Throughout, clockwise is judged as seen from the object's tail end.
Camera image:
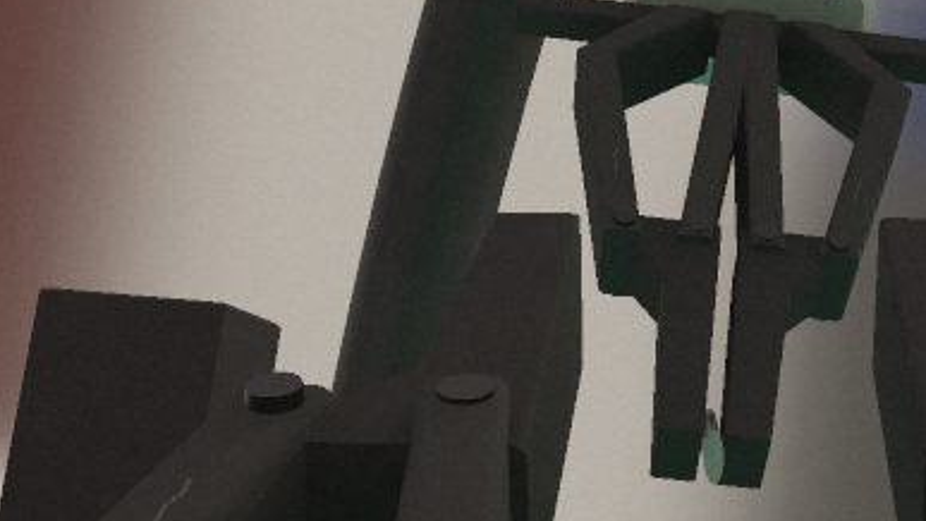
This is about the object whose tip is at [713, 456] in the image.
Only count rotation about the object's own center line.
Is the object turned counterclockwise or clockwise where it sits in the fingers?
clockwise
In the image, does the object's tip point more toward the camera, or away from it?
toward
